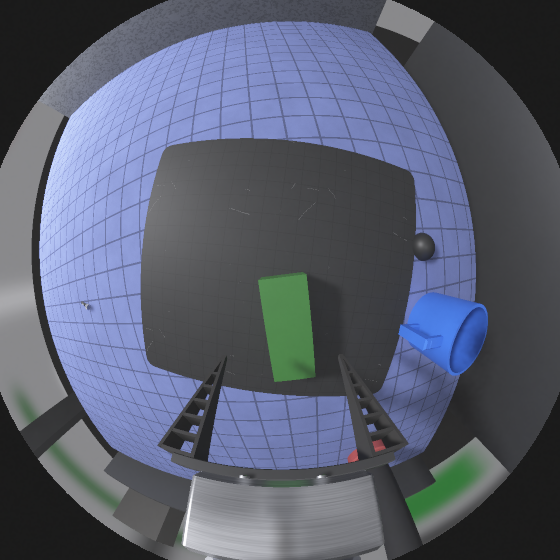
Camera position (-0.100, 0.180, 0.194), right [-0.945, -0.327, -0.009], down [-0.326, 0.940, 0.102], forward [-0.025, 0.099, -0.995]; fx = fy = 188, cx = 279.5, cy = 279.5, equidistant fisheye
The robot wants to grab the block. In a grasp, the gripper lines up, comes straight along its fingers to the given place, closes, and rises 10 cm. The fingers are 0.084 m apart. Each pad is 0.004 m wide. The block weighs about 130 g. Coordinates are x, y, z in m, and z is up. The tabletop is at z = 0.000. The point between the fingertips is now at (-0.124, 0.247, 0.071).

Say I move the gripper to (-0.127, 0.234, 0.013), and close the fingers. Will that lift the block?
Yes.

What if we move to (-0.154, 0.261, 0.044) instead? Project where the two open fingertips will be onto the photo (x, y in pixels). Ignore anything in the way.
(262, 366) and (351, 362)

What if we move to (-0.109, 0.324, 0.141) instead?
(168, 466) and (287, 487)

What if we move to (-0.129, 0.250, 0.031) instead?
(242, 341) and (329, 340)

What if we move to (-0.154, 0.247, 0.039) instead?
(267, 351) and (356, 346)

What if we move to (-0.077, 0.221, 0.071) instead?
(179, 305) and (292, 307)

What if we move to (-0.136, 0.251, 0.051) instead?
(245, 354) and (342, 352)

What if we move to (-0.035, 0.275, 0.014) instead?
(166, 322) and (233, 327)

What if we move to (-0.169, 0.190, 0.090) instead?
(317, 316) and (426, 308)
